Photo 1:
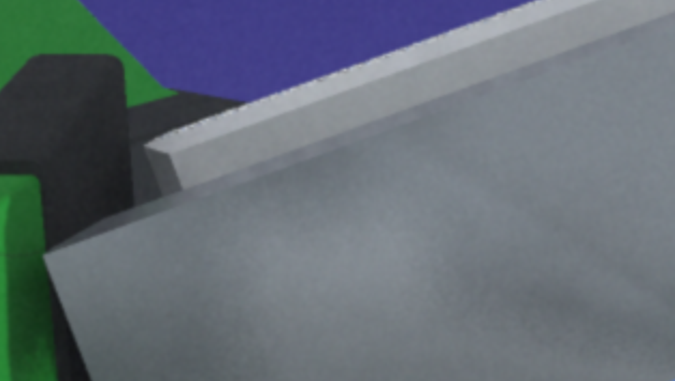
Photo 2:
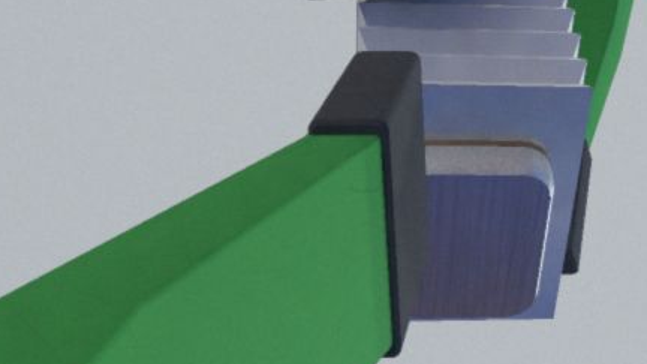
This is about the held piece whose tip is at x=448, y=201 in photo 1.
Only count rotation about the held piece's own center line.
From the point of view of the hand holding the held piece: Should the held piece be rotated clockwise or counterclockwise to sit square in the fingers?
clockwise
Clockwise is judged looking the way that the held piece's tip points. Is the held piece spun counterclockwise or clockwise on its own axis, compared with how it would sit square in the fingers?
counterclockwise
